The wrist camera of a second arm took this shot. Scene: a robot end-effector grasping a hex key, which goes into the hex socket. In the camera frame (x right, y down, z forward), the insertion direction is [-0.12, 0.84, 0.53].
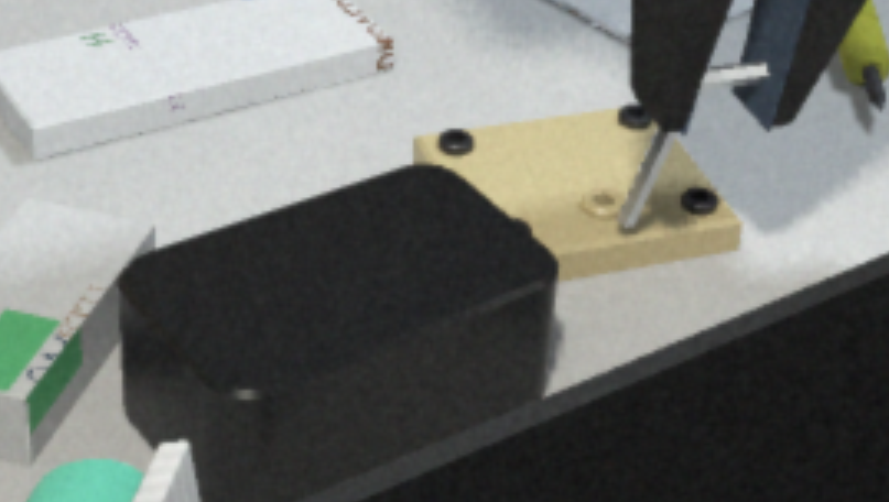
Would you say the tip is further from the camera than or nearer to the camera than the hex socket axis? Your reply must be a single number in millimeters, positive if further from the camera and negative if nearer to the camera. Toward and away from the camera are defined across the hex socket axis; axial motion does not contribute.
-8
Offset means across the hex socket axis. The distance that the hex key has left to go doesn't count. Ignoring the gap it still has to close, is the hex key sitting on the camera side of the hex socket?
Yes
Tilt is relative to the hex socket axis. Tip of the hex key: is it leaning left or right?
Left.
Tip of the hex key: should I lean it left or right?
Right.
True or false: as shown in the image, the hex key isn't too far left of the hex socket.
True
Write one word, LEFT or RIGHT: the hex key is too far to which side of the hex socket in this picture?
RIGHT
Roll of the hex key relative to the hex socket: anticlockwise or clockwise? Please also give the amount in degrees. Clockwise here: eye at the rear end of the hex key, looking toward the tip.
Unclear from this view: probably between 32° clockwise and 35° anticlockwise. I'd look again from closer, or from another side.
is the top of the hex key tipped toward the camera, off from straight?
yes
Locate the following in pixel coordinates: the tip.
[625, 220]
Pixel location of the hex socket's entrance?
[603, 198]
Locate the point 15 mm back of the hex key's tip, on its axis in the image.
[652, 162]
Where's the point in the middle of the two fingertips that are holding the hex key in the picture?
[709, 113]
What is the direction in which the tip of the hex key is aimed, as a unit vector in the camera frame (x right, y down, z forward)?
[-0.30, 0.62, 0.73]
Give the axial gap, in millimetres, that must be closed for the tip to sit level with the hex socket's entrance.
2 mm
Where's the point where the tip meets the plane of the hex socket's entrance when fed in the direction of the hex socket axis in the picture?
[624, 229]
